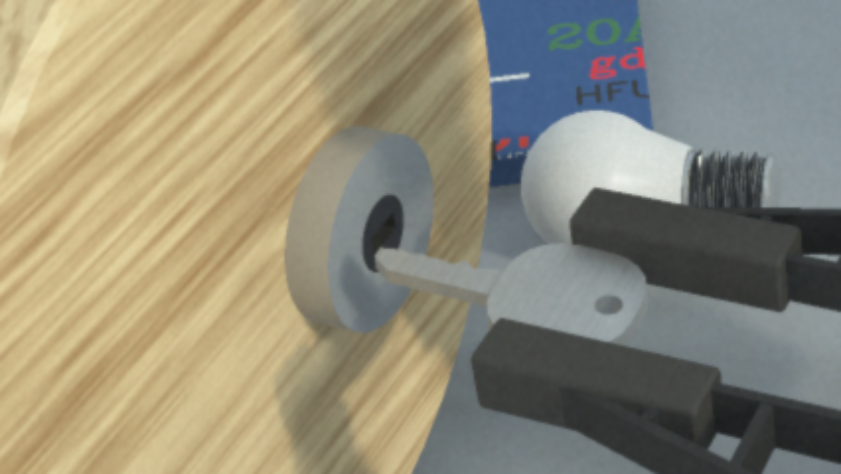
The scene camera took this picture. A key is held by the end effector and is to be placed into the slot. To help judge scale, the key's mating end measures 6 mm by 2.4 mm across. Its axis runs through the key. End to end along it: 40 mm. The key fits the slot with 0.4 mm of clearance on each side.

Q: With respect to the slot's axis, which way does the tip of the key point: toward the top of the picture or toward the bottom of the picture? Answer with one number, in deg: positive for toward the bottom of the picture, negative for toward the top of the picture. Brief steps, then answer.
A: Tip at [378, 258]
30 mm back along its center line: [569, 304]
If it were straight, that would be at [564, 299]
The difference has a component of 3.8 px toward the bottom of the picture
At about 7.27 px/mm, that's 3.8 / 7.27 = 0.5 mm
Its back end leans asin(0.5 / 30) = 1° that way, so its tip points toward the top of the picture
So: -1

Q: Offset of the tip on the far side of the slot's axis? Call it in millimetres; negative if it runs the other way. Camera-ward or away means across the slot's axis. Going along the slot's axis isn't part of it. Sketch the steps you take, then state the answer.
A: Tip at [378, 258], slot at [383, 233]
Gap along the axis ≈ 6.9 mm
Pushed straight in, it lands at [337, 249]
Its miss has a component of 40.6 px nearer to the camera
Scale that way ≈ 3.33 px/mm
Offset = 40.6 / 3.33 = 12.2 mm
So: -12.2

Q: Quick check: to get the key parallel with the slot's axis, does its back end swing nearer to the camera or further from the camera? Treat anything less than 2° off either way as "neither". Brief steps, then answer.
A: If it were straight, the key would be seen about 61° from end-on
It's seen about 66° from end-on
Its back end leans 66 - 61 = 5° further from the camera, so its tip points nearer to the camera
So: Nearer

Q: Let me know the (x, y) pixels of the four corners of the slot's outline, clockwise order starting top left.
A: [392, 211], [395, 227], [373, 255], [370, 238]

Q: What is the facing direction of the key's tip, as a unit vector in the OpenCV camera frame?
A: [-0.94, -0.18, 0.30]

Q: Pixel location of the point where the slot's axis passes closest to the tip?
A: [422, 241]

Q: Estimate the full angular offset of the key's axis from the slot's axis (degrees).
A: 5
